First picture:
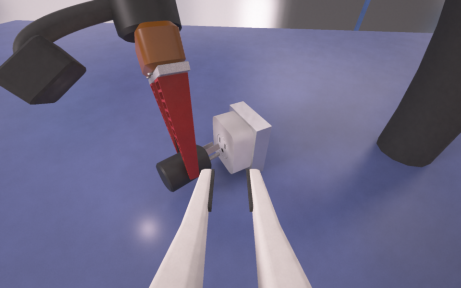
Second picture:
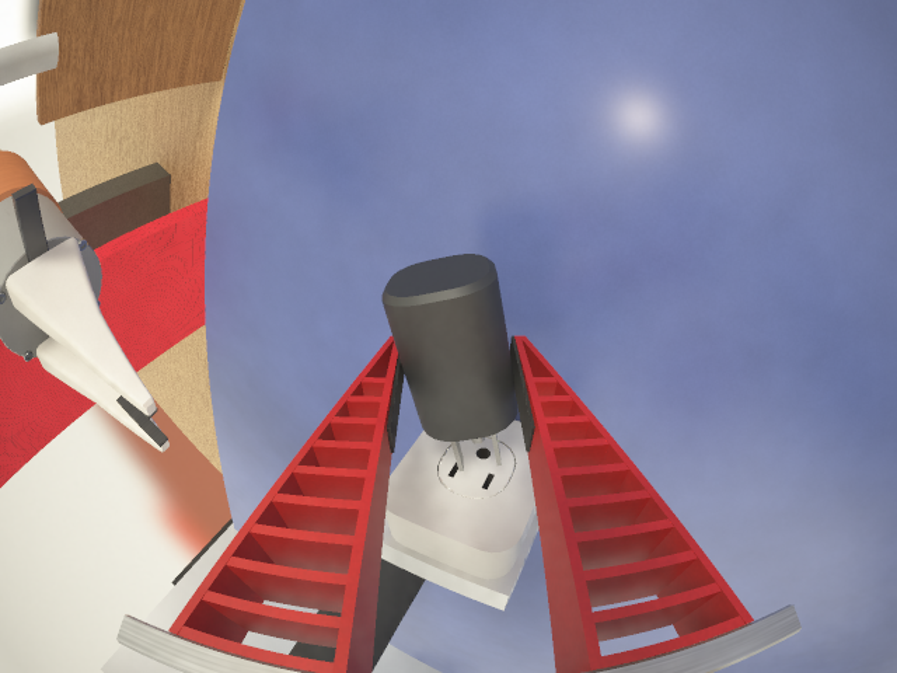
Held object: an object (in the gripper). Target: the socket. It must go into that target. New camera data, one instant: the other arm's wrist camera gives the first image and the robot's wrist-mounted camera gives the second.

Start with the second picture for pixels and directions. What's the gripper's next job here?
Tilt the object's back end 11° right and 4° toward the camera, pivoting on its tip. Turn it 26° clockwise, as seen from its back end. Move the object 0.6 mm left and 1.1 mm toward the camera. Then guide it straight in.
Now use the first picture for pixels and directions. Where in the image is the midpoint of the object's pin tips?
(217, 149)
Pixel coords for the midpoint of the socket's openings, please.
(222, 146)
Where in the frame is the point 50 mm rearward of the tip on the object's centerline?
(177, 170)
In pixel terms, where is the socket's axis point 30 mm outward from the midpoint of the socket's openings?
(197, 155)
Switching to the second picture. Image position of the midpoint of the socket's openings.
(477, 465)
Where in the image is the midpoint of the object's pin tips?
(479, 451)
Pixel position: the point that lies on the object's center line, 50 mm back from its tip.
(449, 325)
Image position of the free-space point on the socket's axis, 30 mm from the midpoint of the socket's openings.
(478, 404)
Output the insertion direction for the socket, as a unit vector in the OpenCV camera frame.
[0.03, 0.83, 0.55]
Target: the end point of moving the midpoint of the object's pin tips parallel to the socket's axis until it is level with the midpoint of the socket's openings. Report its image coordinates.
(478, 462)
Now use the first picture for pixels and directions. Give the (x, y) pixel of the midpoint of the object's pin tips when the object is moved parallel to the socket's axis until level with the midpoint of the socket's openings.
(222, 147)
